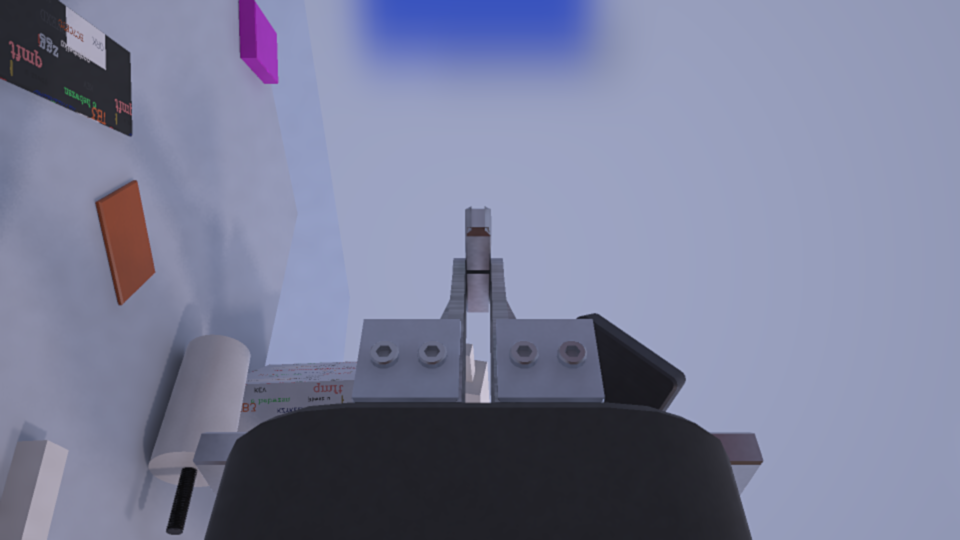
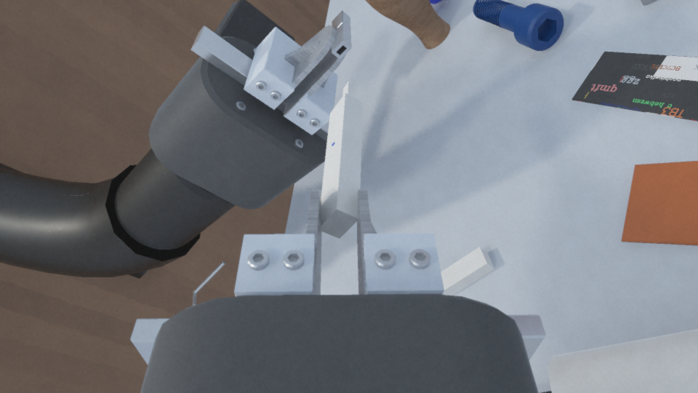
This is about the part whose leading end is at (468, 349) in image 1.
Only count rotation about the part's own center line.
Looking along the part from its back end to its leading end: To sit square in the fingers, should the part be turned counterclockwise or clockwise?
counterclockwise
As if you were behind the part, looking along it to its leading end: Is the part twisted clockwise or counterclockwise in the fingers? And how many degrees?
clockwise, 31°
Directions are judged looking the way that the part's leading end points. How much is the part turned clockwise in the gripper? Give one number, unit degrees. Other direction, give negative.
+31
